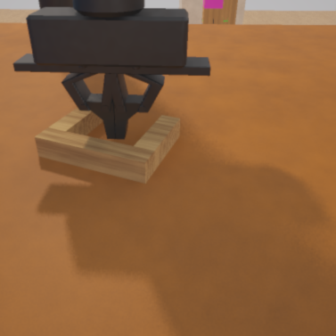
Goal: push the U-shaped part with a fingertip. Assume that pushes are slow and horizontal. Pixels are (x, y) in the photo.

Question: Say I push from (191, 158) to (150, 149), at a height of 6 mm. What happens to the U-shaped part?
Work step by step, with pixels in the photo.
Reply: In the photo, it goes mostly left.
The center of mass is at (106, 141).
The push's line passes through the center of mass.
Pushing left, through the center of mass, slides it with almost no turn.
Answer: It slides along with almost no turn.
